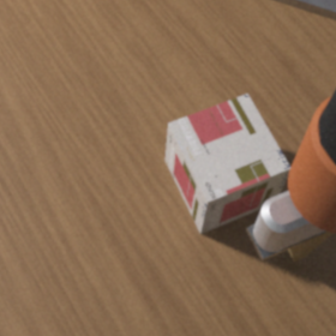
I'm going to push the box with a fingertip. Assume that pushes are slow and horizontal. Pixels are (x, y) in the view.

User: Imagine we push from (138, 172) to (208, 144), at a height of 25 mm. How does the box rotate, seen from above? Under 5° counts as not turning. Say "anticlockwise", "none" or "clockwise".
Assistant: clockwise
